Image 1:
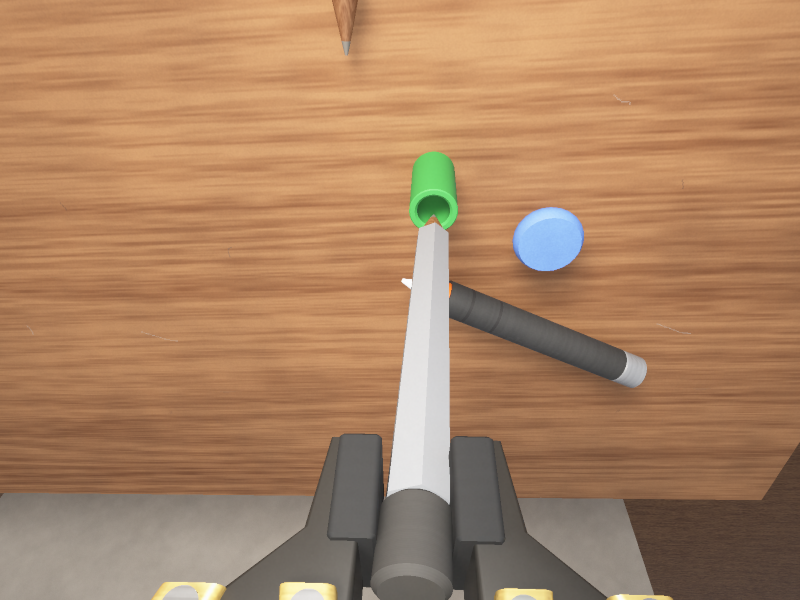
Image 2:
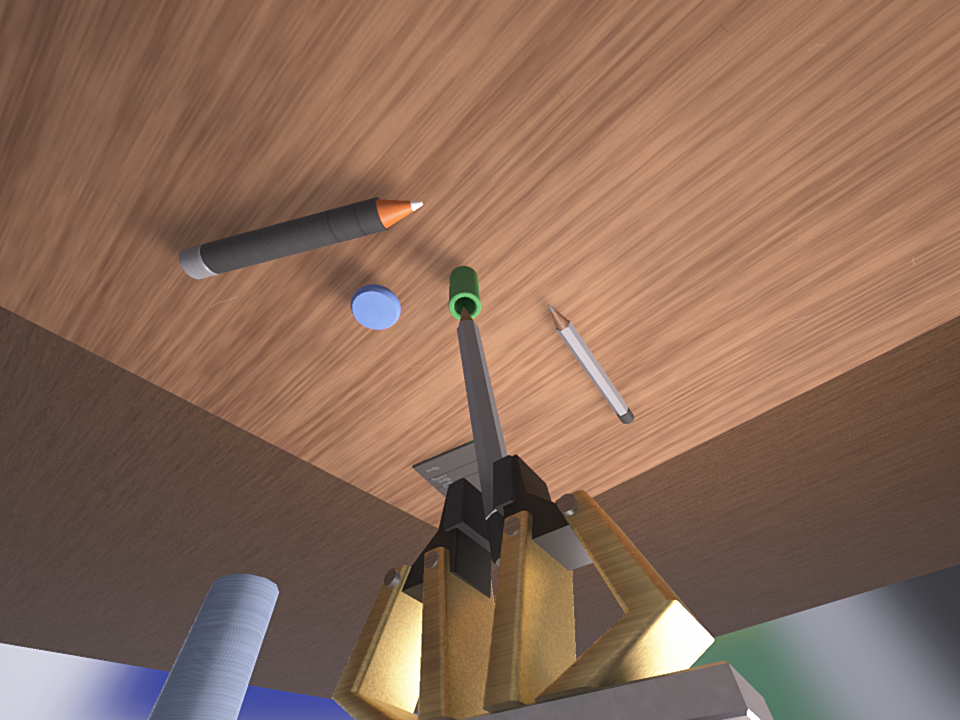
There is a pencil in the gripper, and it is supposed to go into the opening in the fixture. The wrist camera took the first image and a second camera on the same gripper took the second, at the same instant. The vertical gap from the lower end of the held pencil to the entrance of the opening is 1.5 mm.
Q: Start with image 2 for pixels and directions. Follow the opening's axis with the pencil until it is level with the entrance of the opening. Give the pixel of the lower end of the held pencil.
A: (463, 306)
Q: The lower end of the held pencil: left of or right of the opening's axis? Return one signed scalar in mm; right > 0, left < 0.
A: -0.6
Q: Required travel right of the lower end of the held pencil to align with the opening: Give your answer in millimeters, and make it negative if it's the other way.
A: +0.6
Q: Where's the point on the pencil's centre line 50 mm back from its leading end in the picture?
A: (475, 370)
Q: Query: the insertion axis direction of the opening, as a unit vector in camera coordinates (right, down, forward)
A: [-0.06, -0.61, 0.79]
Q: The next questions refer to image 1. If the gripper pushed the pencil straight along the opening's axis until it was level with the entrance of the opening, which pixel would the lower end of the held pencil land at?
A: (433, 213)
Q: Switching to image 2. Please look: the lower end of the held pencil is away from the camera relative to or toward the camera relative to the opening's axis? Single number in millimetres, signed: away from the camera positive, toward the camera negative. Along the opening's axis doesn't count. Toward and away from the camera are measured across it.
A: -0.6
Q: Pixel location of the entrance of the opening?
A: (464, 307)
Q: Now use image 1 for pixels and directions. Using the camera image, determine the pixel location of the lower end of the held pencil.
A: (433, 216)
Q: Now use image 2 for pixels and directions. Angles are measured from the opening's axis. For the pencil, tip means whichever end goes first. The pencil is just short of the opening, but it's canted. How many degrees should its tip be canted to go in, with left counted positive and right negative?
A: -5°
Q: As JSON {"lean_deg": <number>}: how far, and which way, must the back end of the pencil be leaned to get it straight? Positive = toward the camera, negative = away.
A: {"lean_deg": 4}
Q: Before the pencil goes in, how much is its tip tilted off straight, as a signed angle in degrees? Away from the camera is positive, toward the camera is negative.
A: -4°
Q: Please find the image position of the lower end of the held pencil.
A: (463, 307)
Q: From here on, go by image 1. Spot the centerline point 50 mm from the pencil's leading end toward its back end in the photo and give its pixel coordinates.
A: (429, 287)
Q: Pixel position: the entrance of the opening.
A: (433, 211)
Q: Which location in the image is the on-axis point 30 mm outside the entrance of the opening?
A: (433, 258)
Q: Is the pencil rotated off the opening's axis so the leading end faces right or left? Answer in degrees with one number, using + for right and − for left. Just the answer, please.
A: +1
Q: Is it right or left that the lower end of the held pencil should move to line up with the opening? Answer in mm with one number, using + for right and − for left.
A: -0.1
